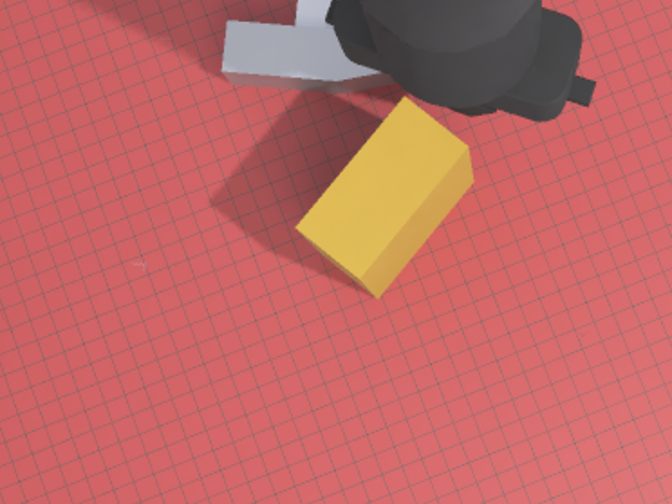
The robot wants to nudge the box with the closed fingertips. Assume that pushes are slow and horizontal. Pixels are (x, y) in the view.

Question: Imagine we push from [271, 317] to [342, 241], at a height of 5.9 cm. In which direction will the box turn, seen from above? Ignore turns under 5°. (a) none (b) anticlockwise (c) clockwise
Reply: a
